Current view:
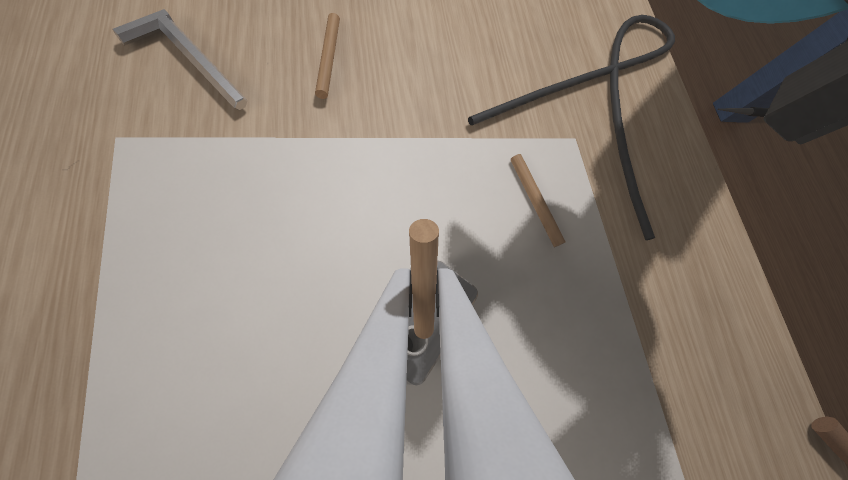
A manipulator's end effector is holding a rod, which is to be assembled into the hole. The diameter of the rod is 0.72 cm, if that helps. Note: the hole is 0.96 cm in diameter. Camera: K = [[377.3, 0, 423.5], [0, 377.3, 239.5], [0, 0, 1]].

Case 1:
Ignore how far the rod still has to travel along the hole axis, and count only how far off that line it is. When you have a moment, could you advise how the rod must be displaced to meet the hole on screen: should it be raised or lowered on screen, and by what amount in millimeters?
Lowered, 2.4 mm

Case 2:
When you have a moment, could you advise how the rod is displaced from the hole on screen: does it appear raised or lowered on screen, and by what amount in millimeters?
Raised, 2.4 mm

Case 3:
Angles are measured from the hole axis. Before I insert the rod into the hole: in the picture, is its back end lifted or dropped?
Lifted

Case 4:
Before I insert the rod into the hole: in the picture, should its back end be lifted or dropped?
Dropped

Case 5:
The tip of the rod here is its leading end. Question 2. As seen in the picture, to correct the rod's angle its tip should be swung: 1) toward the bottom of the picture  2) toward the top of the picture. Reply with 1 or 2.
2

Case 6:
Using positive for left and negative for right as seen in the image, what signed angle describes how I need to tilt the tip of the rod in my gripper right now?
13°

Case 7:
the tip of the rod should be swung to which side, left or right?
left

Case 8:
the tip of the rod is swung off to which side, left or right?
right
